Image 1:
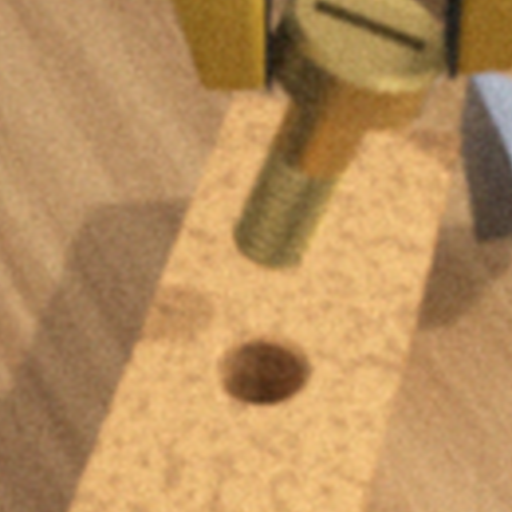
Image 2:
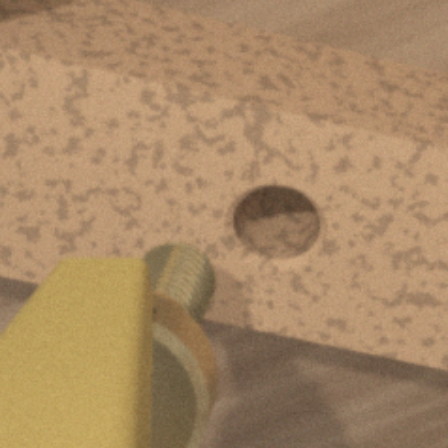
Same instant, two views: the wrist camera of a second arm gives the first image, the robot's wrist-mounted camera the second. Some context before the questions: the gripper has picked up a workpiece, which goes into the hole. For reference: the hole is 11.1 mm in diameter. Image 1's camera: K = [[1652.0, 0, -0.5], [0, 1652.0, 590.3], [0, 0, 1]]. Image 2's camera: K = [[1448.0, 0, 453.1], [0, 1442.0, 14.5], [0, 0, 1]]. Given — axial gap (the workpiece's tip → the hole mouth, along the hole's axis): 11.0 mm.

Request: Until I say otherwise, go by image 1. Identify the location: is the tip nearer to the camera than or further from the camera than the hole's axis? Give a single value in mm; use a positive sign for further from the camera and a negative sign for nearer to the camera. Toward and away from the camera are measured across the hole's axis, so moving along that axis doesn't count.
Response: 10.5
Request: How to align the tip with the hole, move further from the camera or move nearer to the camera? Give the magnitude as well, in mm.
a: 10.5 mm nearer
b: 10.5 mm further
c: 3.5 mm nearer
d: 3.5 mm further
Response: a
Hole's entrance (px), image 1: (260, 367)
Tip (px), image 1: (268, 244)
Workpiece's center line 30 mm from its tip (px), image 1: (359, 47)
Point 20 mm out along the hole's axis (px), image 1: (276, 250)
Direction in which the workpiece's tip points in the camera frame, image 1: [-0.20, 0.55, 0.81]
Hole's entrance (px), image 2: (275, 228)
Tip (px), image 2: (176, 278)
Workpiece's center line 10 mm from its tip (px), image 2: (158, 311)
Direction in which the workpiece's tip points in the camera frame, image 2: [0.01, -0.20, 0.98]
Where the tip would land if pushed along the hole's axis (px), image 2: (191, 227)
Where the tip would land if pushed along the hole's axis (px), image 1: (260, 307)
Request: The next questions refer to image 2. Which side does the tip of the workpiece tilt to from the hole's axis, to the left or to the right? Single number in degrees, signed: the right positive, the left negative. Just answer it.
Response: 4
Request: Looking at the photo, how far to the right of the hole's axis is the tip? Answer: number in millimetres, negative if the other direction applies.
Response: -10.2
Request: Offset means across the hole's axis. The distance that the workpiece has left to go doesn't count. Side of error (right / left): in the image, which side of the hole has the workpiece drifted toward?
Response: Left
